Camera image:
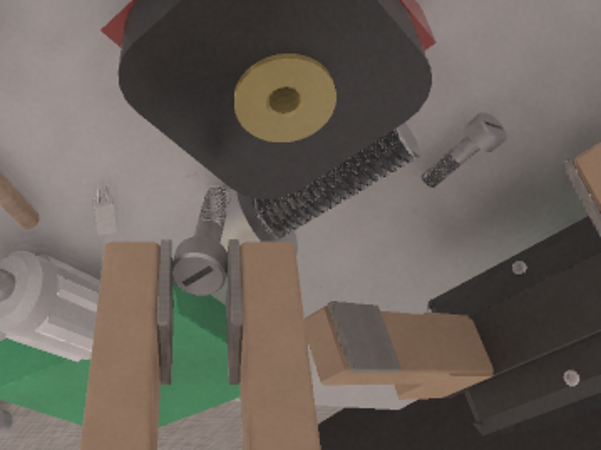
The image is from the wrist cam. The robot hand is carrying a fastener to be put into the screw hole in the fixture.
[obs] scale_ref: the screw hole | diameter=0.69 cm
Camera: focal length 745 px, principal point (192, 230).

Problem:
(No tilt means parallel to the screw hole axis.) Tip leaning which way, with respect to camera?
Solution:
Away from the camera.

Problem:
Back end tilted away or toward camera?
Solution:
toward

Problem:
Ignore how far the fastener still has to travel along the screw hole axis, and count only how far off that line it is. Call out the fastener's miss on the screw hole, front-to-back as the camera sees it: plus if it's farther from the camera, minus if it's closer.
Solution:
+19.7 mm

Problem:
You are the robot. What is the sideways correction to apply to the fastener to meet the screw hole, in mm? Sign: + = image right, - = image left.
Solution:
+16.5 mm

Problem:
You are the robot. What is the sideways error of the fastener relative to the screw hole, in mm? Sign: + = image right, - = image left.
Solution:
-16.5 mm

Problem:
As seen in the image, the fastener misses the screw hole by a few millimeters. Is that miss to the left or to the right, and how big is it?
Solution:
To the left, 16.5 mm

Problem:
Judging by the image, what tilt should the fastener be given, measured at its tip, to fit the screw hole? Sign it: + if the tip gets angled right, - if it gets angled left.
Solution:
-9°
